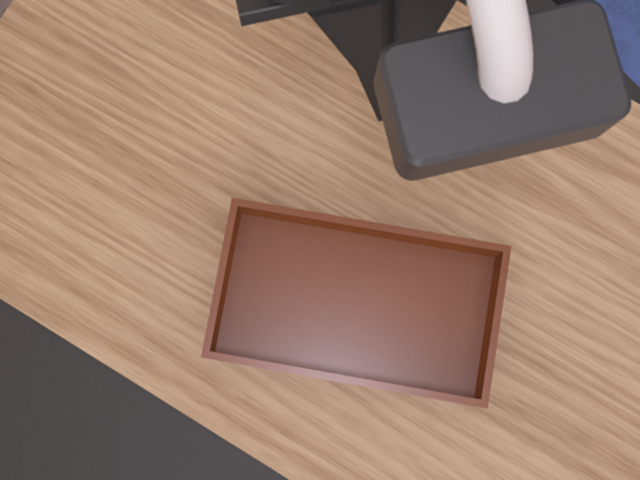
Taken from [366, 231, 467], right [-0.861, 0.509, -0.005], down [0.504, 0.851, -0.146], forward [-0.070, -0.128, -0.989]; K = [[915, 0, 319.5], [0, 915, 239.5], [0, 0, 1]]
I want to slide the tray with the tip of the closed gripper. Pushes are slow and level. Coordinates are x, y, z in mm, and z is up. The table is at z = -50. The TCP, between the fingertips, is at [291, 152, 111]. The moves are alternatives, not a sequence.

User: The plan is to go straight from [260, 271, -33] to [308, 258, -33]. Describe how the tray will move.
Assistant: It slides, and turns clockwise by about 10° (seen from above).

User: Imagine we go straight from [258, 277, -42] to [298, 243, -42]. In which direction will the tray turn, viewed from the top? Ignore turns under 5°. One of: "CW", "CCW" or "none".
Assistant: none

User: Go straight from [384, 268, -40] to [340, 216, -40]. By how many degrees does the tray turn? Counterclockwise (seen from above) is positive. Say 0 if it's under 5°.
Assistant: 0

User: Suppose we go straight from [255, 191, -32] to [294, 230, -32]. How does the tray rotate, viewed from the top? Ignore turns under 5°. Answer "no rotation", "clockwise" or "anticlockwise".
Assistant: clockwise

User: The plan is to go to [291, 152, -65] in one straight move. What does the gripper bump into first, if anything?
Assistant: The table
